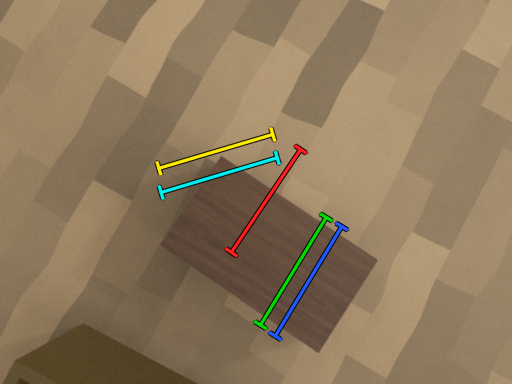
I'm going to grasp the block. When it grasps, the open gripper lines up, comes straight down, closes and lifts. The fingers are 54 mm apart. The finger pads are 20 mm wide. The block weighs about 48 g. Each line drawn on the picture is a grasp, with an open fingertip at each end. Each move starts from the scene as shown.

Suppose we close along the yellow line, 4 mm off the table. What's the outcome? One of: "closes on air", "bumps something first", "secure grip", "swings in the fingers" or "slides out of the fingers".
slides out of the fingers

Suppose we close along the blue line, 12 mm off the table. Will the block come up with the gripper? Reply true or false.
true

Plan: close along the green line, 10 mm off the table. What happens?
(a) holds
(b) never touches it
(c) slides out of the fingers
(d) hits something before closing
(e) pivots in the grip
a
